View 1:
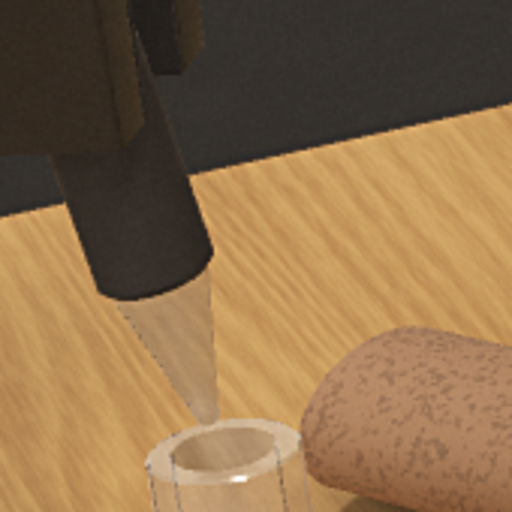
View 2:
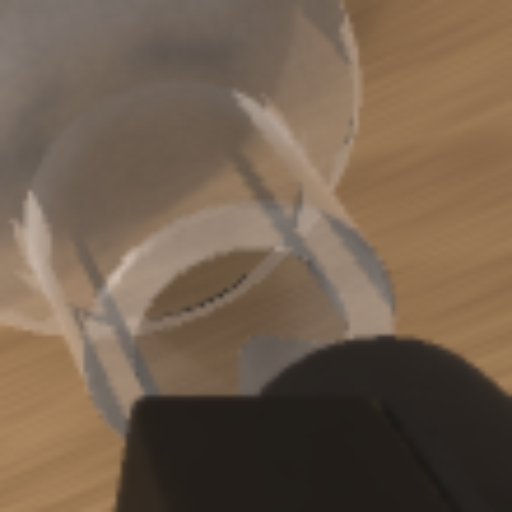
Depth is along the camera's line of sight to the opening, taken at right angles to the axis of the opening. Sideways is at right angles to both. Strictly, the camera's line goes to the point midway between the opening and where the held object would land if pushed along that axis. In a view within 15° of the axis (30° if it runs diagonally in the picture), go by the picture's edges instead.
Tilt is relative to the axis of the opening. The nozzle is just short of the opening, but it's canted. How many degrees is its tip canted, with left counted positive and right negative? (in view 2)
+4°
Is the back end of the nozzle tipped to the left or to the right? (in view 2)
right
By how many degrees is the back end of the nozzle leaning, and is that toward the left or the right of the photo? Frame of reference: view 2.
4°, toward the right.
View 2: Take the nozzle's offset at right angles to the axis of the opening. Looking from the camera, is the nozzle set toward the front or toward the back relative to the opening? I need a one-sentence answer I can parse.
It is set toward the front.
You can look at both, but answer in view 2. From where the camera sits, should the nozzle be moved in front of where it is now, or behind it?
behind
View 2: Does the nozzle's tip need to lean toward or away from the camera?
It needs to lean toward the camera.
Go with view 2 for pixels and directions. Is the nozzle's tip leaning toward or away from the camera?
It's leaning away from the camera.
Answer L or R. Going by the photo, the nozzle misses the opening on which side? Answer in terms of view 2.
R
